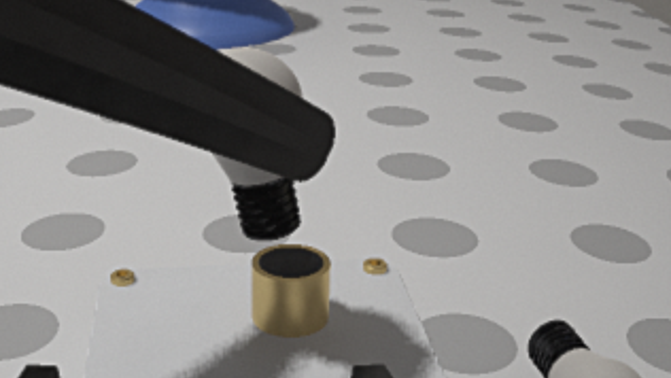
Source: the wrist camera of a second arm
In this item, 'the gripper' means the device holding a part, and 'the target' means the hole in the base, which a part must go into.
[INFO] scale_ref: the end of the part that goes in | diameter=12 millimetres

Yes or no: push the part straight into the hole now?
No. Swing the part's rear end 11° right, pivoting on its lower end. Shift the part 3.8 mm right and 4.4 mm to the far side. Then slide it straight in.
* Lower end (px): (272, 227)
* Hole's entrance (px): (291, 262)
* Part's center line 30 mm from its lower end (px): (240, 80)
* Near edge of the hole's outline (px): (291, 278)
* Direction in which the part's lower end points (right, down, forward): [0.22, 0.83, 0.51]
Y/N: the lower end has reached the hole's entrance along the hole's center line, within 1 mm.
No
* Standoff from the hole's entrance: 9.9 mm
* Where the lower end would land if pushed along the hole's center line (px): (272, 272)
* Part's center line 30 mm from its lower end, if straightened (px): (270, 77)
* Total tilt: 11°
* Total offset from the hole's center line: 5.8 mm
